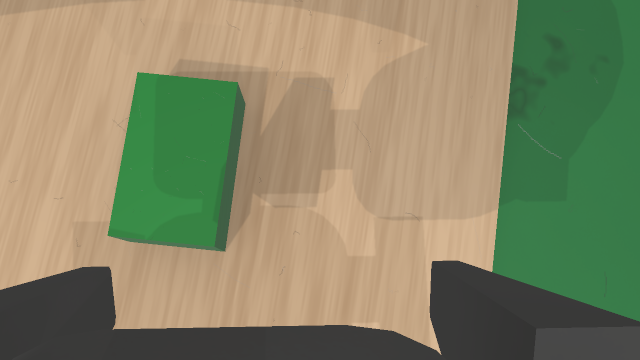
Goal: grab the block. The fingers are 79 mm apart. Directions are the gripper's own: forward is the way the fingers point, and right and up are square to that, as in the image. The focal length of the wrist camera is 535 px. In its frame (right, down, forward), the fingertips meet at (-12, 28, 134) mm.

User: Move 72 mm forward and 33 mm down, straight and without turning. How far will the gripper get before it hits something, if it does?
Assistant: About 75 mm

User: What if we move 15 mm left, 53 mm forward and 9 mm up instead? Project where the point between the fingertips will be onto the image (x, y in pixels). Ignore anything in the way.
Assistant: (238, 200)

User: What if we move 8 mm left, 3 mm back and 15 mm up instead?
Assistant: (236, 238)

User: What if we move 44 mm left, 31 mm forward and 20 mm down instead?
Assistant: (140, 309)

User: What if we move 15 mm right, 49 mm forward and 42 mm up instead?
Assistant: (325, 102)

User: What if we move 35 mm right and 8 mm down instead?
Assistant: (412, 318)

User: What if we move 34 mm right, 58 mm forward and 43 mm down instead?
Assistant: (376, 329)
